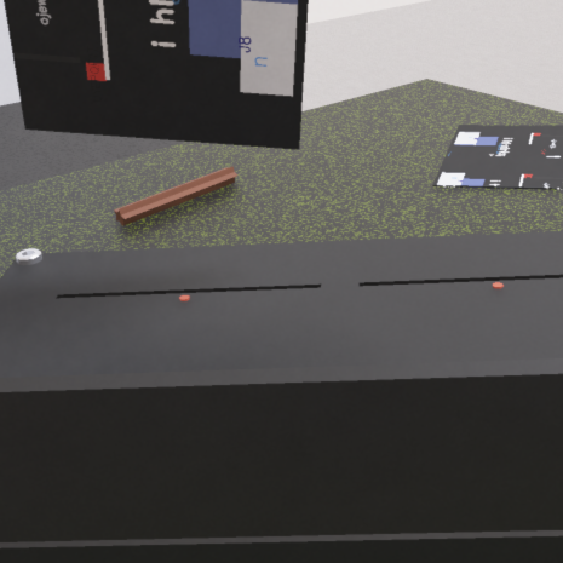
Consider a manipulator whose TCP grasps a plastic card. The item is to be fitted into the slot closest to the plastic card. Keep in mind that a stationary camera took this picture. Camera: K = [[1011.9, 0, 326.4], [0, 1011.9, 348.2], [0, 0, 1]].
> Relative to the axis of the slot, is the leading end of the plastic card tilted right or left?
Left
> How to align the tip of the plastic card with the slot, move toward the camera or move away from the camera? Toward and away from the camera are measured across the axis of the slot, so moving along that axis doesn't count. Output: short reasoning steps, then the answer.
Leading end at (163,139), slot at (187,291)
Gap along the axis ≈ 29.5 mm
Pushed straight in, it lands at (183,274)
Its miss has a component of 17.1 px away from the camera
Scale that way ≈ 1.99 px/mm
Offset = 17.1 / 1.99 = 8.6 mm
=> Toward
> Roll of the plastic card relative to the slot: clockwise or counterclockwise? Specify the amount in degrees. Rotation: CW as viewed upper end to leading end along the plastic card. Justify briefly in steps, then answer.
Across its leading end, its midline runs from (32,129) to (292,148)
Matched to the slot, that would run from (33,127) to (292,150)
So it's rolled about 1° counterclockwise
=> Counterclockwise, 1°
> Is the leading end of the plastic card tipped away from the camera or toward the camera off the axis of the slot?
Away
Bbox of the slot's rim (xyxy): [58, 284, 318, 298]
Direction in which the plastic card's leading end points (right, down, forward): [-0.07, 0.70, 0.71]
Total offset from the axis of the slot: 8.6 mm
